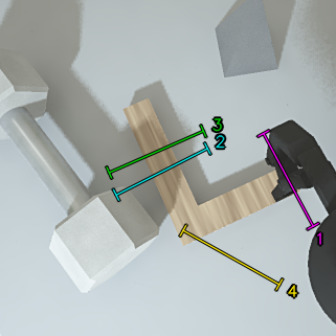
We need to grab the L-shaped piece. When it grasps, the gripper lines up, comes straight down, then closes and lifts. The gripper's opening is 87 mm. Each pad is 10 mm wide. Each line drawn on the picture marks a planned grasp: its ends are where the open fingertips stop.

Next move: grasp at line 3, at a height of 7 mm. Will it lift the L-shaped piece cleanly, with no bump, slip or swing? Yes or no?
Yes
